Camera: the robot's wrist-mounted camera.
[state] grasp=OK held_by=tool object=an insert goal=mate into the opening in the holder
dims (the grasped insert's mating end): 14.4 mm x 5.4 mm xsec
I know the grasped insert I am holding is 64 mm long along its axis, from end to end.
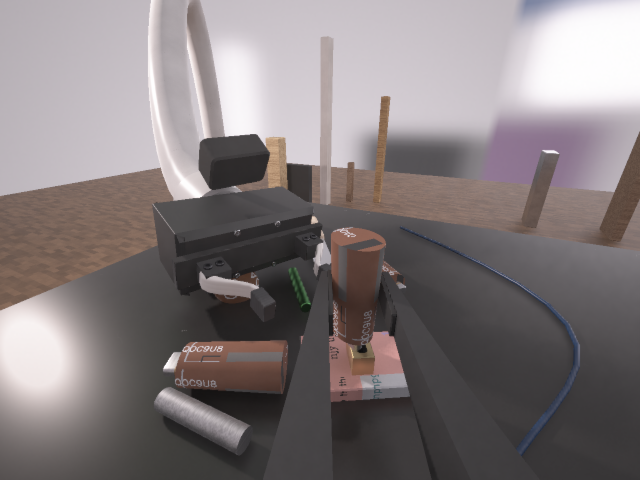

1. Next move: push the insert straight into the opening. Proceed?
Not yet. Roll the insert 24 degrees clockwise, as seen from its tail end. Move the insert 5.0 mm right. Then push it straight in.
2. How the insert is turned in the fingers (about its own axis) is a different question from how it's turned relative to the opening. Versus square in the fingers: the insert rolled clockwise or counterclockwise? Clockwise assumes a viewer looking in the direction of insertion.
counterclockwise
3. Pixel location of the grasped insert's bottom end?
[351, 342]
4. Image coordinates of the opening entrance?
[360, 343]
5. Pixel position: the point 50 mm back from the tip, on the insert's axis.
[355, 264]
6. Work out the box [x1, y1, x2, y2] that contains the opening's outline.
[352, 333, 368, 353]
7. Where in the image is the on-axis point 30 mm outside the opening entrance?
[363, 298]
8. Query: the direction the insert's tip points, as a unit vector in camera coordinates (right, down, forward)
[0.00, 0.92, 0.40]
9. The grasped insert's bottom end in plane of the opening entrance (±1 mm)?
yes
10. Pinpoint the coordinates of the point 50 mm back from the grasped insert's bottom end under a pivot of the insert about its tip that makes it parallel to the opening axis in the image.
[355, 264]
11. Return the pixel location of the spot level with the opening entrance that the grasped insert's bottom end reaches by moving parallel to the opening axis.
[351, 342]
